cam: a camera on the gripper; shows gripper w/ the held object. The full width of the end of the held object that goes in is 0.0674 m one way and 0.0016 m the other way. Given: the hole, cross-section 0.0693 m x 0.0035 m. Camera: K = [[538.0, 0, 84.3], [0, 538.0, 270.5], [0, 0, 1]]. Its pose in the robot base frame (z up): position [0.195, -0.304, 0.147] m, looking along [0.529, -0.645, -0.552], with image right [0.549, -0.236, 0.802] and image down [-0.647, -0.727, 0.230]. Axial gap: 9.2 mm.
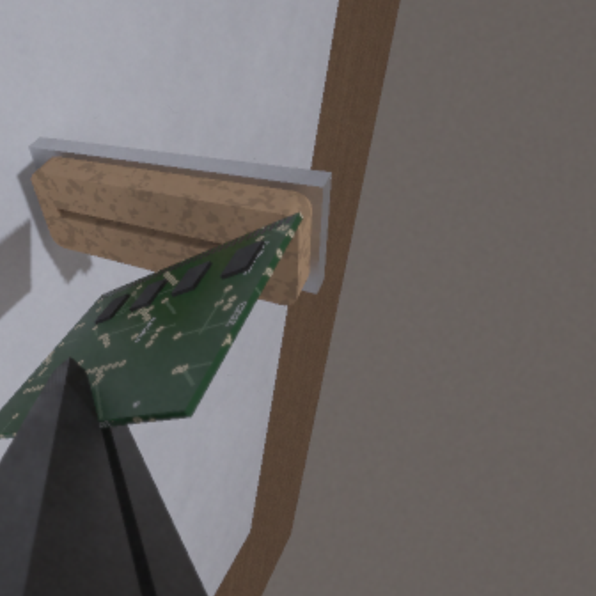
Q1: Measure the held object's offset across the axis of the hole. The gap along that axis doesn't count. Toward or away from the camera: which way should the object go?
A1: Away from the camera
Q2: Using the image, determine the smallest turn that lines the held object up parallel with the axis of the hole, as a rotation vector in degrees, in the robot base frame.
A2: [0, -3, 8]
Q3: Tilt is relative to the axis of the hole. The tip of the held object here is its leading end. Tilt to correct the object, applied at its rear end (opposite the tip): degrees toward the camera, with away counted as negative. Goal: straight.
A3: -8°
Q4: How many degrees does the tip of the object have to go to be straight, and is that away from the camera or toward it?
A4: 8°, toward the camera
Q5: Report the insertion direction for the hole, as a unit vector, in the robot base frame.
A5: [1.00, 0.00, 0.00]
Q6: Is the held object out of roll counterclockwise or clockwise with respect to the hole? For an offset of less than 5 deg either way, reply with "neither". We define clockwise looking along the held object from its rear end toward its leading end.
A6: counterclockwise
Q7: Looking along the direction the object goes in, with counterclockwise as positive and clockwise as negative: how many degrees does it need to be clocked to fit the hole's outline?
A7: -34°
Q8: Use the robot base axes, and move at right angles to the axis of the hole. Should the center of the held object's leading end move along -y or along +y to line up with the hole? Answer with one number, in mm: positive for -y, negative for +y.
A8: 1.2
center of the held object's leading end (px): [184, 262]
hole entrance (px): [152, 233]
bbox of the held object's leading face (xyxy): [104, 213, 298, 296]
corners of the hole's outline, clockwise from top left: [56, 208], [275, 255], [275, 265], [59, 217]
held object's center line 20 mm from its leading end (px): [149, 309]
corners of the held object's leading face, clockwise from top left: [104, 292], [294, 213], [298, 219], [108, 296]
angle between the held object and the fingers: 38 deg
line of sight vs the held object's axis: 43 deg
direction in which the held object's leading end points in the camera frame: [0.54, -0.56, 0.63]
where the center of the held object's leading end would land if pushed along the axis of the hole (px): [200, 240]
